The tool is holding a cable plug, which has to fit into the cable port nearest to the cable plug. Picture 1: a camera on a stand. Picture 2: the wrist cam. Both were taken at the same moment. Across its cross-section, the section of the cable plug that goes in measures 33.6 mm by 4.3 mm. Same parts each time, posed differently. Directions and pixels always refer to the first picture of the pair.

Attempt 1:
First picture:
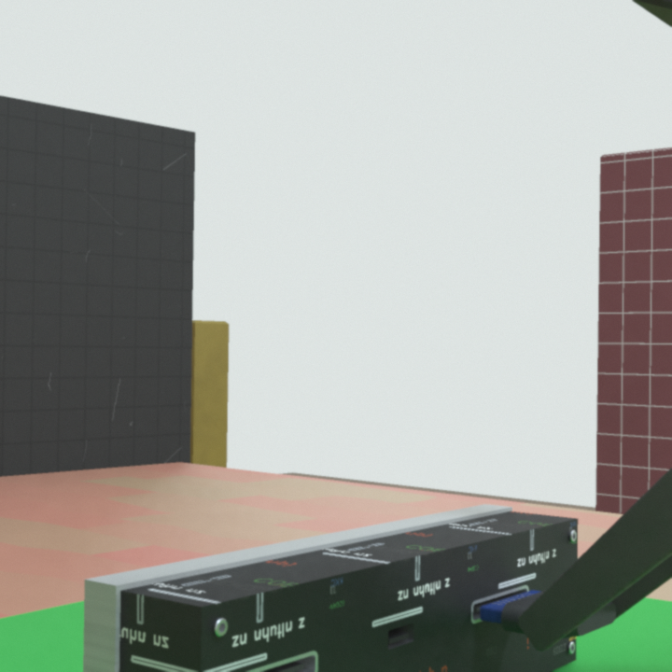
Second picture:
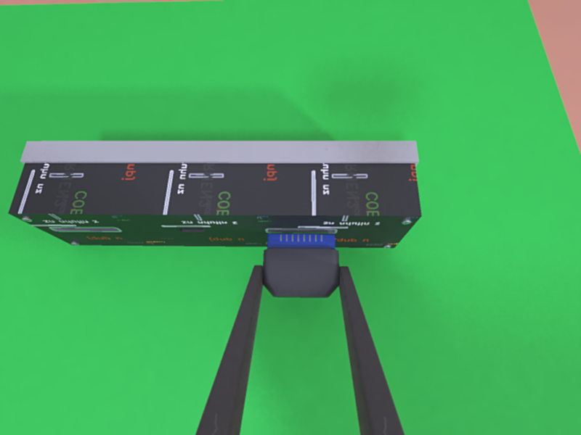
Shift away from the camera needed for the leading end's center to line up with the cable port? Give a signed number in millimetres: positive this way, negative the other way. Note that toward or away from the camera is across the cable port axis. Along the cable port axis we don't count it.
0.0

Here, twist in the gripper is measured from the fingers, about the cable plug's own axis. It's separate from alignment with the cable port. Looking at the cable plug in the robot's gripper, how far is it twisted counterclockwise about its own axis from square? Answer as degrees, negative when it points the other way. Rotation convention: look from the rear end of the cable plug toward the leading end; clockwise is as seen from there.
0

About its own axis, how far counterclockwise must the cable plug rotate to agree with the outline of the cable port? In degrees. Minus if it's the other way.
0

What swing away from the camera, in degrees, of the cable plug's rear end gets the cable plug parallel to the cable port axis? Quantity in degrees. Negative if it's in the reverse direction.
0

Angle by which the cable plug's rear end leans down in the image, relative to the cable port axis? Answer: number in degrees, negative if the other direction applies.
0
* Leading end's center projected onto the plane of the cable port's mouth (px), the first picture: (500, 603)

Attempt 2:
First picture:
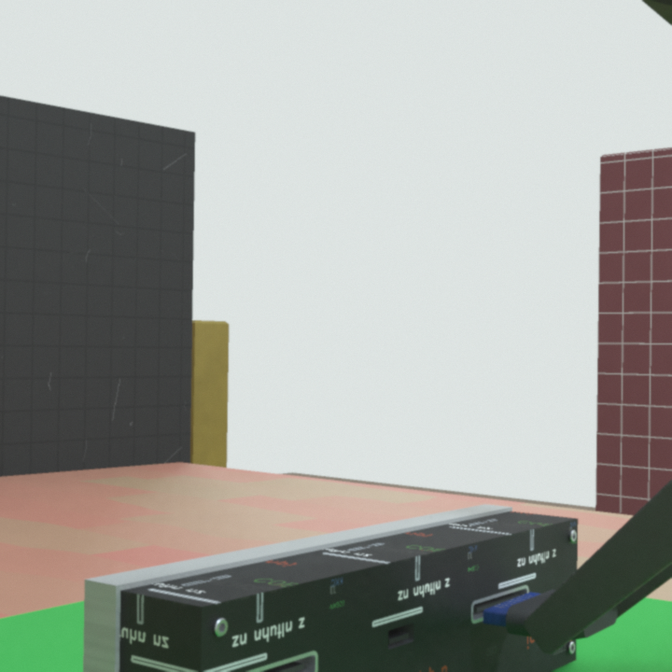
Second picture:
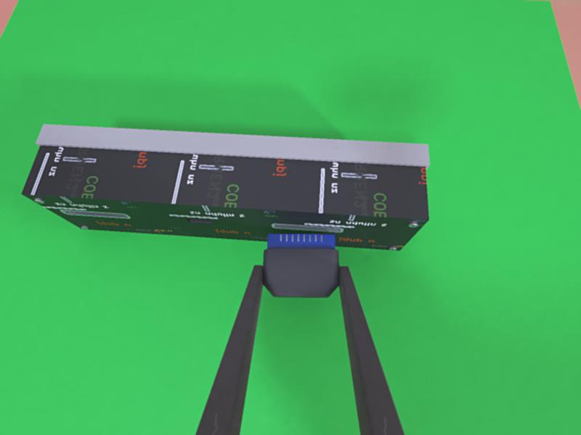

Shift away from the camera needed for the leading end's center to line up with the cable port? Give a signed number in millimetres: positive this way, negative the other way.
2.8

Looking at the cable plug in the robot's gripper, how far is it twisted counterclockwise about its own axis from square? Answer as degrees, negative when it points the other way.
0

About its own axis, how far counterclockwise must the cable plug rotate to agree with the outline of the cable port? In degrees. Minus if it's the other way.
0

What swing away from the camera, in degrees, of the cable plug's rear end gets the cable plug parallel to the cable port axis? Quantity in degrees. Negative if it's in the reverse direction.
-3

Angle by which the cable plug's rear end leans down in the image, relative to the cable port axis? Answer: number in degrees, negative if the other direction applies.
-1
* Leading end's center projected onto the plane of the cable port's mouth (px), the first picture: (496, 605)

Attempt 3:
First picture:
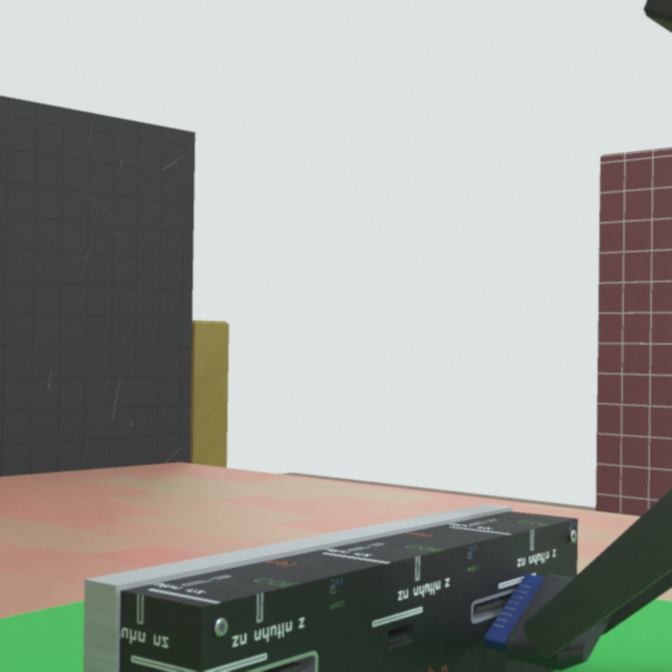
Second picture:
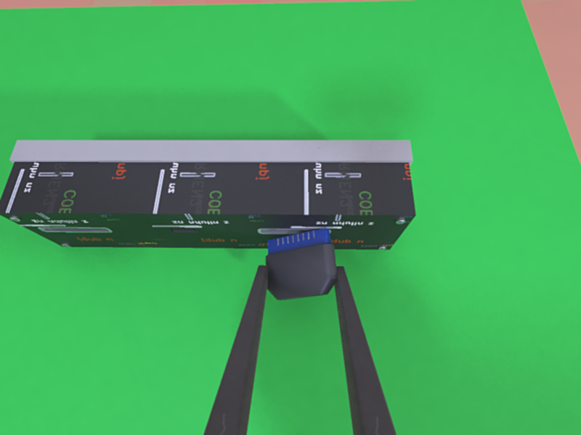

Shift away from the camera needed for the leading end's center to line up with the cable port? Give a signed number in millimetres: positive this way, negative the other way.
-1.9

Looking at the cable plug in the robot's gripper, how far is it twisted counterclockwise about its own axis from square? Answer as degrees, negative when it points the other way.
28

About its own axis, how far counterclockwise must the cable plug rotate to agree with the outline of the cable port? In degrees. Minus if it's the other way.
-28

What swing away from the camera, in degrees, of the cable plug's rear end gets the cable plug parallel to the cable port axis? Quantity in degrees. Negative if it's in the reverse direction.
-5

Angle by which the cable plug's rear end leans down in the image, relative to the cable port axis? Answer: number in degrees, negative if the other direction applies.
3
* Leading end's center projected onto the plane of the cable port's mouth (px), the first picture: (503, 609)

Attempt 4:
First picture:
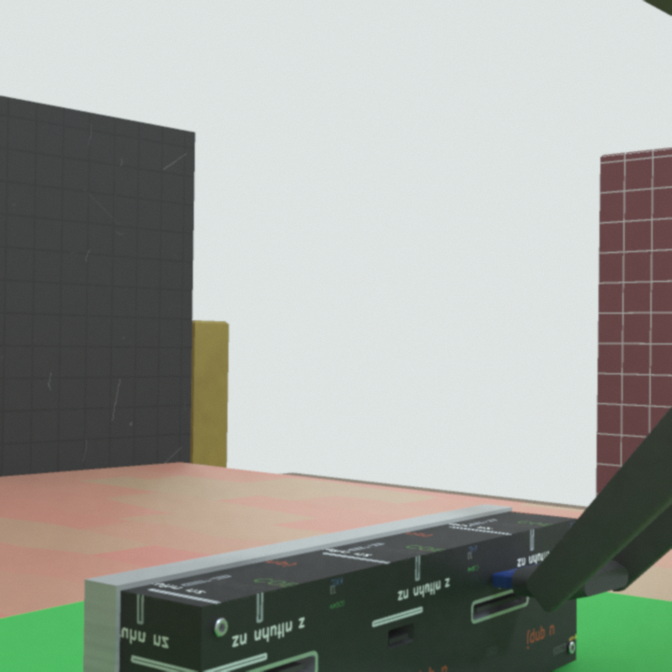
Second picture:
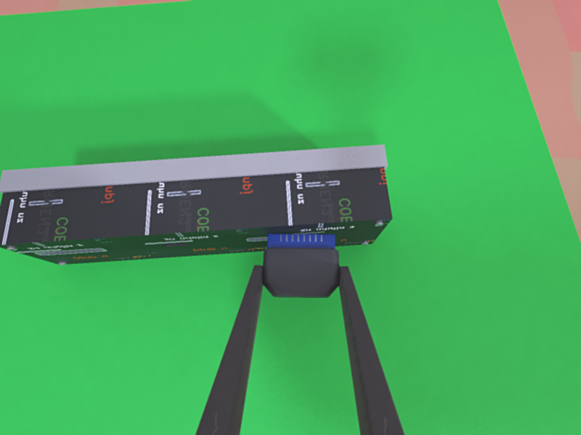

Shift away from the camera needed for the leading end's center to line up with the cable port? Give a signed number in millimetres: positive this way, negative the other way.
-8.6

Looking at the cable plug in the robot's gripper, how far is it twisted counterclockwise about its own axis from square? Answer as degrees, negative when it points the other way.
0

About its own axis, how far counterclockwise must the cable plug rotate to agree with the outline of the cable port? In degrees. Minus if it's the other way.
0

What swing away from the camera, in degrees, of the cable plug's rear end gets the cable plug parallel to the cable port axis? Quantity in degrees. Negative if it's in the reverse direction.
5

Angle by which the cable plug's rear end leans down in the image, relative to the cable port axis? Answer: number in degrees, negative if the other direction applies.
-2
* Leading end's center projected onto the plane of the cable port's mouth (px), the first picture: (517, 572)

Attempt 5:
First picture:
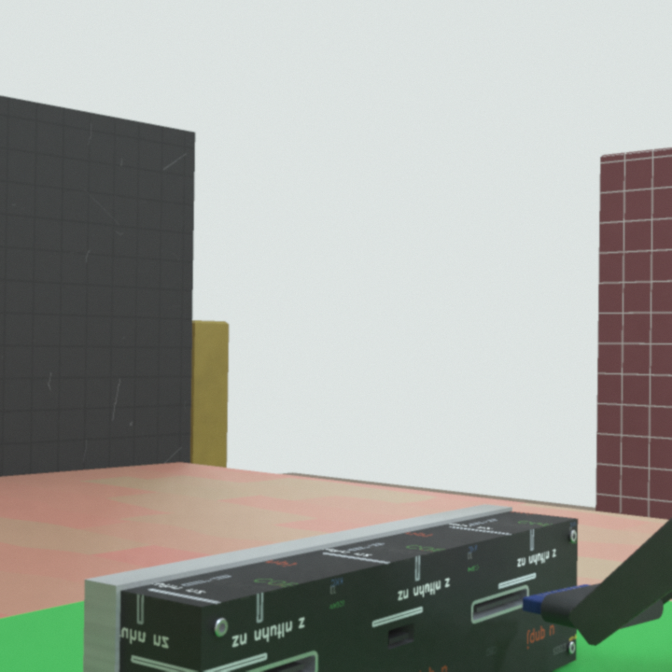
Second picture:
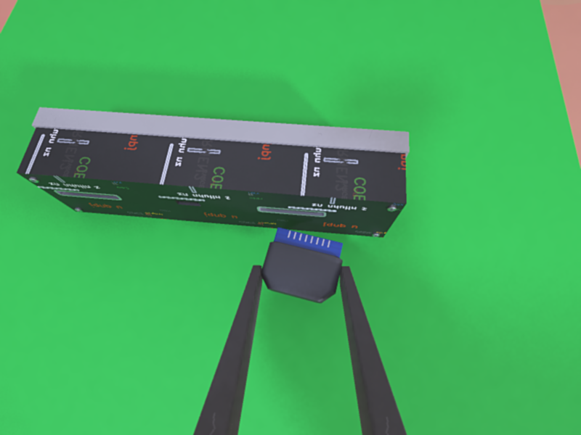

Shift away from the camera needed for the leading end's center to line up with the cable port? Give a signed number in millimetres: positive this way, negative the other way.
-9.9

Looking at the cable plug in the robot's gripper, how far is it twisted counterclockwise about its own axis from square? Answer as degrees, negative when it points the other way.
0

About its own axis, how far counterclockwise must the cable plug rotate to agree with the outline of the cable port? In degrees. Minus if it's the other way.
0

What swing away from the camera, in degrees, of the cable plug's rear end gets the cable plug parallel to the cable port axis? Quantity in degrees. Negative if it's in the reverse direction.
9

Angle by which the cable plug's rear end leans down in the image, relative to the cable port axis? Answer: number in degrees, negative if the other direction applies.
2
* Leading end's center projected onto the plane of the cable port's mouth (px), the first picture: (517, 591)
